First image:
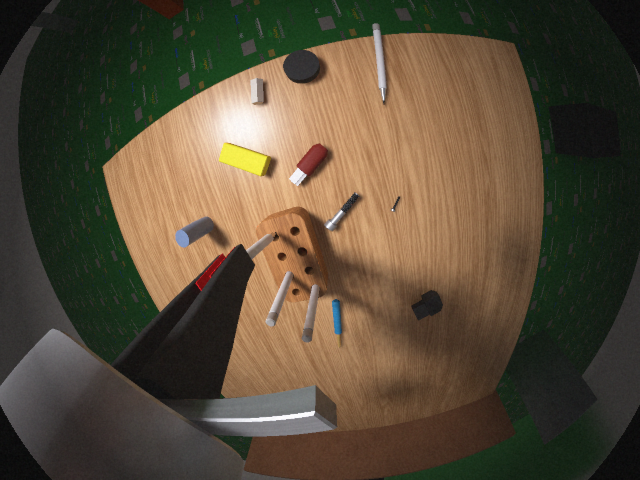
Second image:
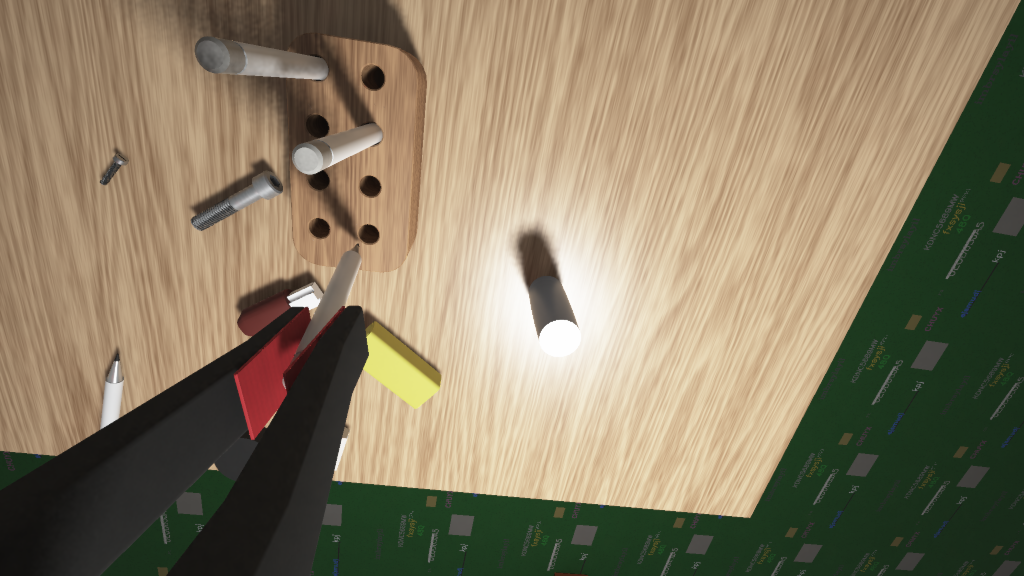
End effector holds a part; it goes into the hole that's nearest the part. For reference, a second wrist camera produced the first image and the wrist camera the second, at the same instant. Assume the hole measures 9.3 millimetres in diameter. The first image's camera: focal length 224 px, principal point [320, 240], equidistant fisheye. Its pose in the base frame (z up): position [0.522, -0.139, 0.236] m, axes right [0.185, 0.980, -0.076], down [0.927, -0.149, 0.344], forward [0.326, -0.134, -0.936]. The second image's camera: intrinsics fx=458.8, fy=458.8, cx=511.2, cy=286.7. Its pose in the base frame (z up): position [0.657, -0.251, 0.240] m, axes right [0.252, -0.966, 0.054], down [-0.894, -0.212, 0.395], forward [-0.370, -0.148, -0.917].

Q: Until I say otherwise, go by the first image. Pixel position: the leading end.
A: [276, 232]

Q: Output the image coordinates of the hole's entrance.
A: [274, 237]

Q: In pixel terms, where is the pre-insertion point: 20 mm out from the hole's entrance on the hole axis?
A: [268, 244]

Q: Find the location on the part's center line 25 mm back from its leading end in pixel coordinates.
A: [266, 240]

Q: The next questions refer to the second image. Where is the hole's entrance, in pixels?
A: [368, 234]

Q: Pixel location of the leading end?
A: [358, 244]

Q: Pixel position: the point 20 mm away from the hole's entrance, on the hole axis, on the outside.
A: [357, 248]

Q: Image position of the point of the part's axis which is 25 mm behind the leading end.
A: [348, 266]

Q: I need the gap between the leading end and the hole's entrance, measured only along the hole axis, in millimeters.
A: 2 mm

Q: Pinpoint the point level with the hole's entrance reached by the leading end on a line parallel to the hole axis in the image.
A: [359, 243]

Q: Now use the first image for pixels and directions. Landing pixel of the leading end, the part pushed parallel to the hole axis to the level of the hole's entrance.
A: [276, 231]

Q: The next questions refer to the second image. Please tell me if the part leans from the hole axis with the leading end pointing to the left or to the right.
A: left

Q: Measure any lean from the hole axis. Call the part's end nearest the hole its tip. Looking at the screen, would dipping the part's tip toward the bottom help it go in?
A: Yes

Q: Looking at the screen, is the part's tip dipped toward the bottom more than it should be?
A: No

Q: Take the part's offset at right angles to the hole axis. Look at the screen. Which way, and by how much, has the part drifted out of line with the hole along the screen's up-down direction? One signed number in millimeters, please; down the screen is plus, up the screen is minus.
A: +4 mm

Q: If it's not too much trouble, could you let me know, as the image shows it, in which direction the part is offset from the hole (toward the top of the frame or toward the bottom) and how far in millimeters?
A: Toward the bottom of the frame, 4 mm

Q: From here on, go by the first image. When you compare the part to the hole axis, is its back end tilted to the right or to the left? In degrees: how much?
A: left, 6°

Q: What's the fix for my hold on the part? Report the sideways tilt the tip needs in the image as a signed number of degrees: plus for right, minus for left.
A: -6°
